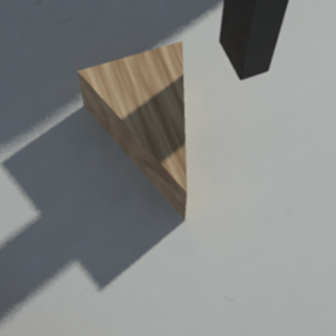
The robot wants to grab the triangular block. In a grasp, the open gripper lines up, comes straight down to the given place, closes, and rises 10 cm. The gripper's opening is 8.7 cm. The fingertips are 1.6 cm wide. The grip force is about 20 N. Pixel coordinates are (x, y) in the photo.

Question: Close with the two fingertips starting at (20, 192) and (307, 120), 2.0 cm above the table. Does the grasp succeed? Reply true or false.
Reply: false
